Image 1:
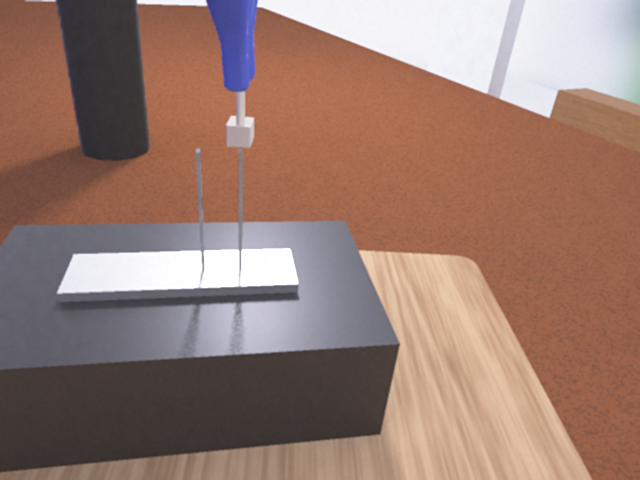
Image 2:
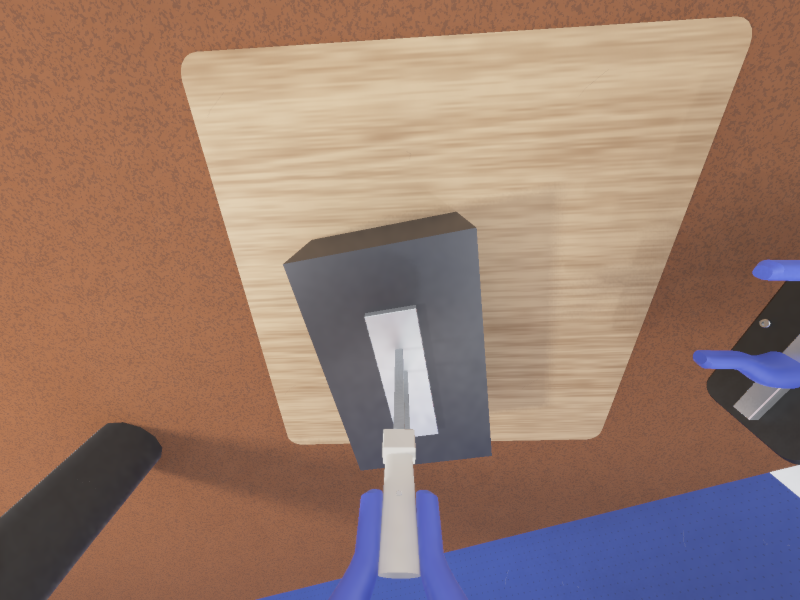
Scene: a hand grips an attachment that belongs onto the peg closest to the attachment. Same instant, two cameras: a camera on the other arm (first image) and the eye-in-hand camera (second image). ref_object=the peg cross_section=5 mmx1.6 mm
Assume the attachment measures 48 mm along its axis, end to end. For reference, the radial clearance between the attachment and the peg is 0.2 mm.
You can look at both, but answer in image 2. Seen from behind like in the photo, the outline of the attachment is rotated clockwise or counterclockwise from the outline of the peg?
clockwise
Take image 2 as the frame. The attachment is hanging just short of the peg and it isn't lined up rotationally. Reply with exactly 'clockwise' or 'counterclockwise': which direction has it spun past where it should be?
clockwise
